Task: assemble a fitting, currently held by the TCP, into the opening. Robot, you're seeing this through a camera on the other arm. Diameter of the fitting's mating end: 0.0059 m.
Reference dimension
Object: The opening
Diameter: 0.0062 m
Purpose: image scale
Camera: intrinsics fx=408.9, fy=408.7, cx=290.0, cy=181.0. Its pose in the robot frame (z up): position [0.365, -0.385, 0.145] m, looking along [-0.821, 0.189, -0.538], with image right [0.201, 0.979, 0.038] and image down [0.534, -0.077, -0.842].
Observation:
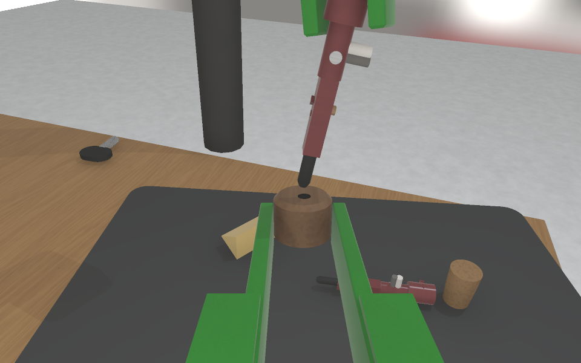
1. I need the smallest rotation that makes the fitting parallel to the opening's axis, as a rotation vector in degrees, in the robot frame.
[10, -7, 2]
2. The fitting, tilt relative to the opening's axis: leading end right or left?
left
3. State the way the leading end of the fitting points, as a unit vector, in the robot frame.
[0.06, -0.18, -0.98]
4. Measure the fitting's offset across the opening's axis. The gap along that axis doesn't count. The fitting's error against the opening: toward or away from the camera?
Toward
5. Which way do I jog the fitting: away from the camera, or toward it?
away
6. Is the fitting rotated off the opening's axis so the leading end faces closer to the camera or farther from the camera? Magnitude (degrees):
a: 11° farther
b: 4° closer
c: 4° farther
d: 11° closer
c
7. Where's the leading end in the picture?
x=302, y=185
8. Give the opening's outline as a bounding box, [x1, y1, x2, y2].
[297, 193, 310, 198]
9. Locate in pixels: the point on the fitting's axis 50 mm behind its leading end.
x=329, y=77
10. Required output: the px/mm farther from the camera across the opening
0.9
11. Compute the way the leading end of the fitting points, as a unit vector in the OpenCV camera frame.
[-0.20, 0.87, 0.44]
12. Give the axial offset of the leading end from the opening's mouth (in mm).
6.6 mm
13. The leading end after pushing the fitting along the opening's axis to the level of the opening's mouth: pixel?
x=302, y=199
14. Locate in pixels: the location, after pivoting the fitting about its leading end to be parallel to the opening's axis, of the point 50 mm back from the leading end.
x=304, y=72
